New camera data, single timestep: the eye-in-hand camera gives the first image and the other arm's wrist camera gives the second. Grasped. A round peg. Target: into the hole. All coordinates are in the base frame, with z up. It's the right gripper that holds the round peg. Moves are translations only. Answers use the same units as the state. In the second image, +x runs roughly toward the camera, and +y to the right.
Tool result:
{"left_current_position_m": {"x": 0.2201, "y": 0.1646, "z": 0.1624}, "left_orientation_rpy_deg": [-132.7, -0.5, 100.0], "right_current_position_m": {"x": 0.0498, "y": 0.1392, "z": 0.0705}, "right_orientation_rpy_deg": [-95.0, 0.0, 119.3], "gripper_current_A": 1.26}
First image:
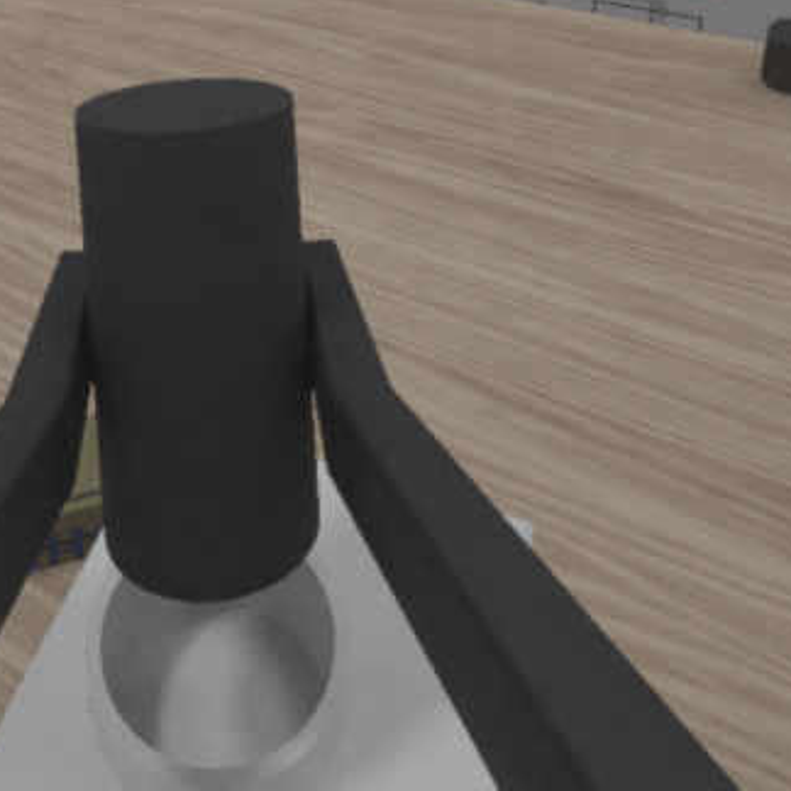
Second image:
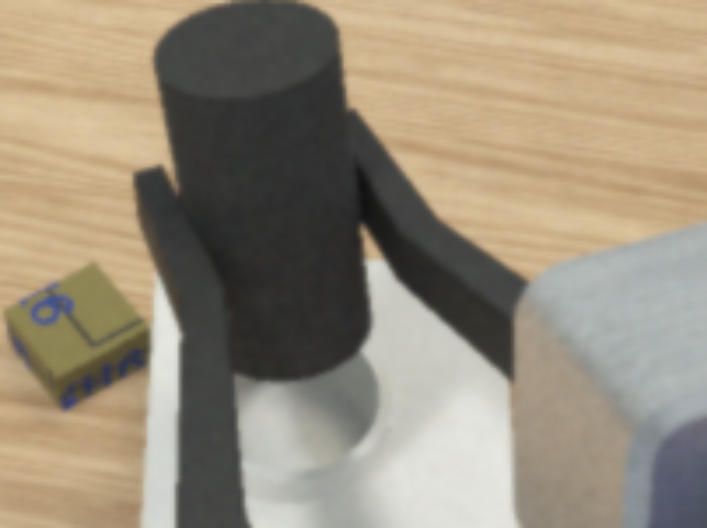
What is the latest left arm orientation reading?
[-132.7, -0.5, 100.0]
